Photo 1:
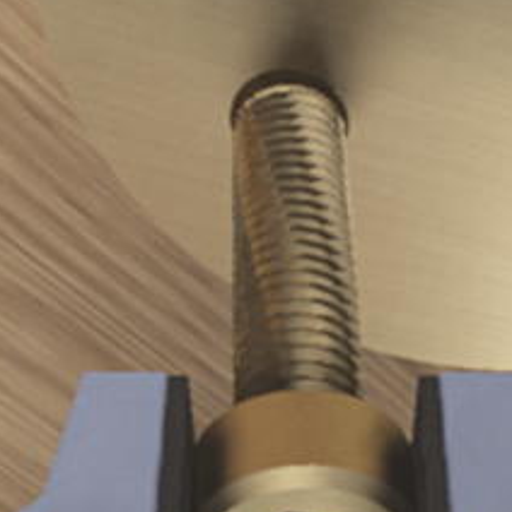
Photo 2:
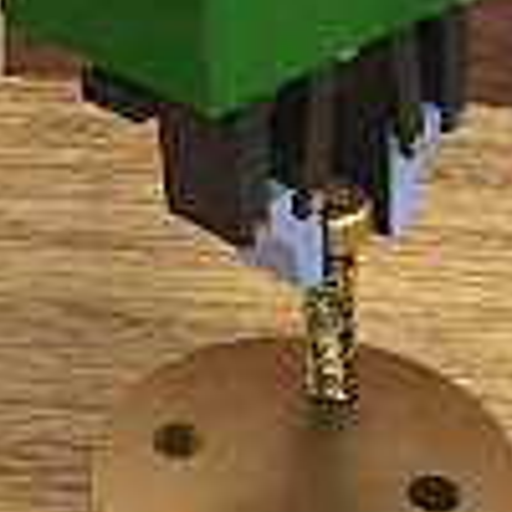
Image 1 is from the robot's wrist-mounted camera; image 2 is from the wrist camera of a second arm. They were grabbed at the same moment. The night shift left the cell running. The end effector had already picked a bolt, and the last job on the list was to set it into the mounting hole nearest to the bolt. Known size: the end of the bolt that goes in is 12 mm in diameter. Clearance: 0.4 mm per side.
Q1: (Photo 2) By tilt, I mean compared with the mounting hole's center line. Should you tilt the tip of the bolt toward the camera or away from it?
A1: toward

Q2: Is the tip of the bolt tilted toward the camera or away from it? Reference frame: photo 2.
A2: away

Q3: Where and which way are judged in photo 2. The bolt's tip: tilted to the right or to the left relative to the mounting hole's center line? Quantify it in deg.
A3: 6 deg right
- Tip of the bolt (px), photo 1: [288, 129]
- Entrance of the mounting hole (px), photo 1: [289, 122]
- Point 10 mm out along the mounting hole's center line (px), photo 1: [278, 180]
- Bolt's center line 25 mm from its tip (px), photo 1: [294, 291]
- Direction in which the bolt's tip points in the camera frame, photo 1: [-0.03, -0.79, 0.61]
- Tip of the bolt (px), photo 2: [332, 386]
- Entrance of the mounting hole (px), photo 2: [333, 389]
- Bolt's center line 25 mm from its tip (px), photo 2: [330, 306]
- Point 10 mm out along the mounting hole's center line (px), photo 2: [336, 356]
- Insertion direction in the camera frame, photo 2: [-0.09, 0.74, 0.67]
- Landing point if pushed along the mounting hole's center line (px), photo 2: [332, 388]
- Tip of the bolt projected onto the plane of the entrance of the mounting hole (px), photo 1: [289, 125]
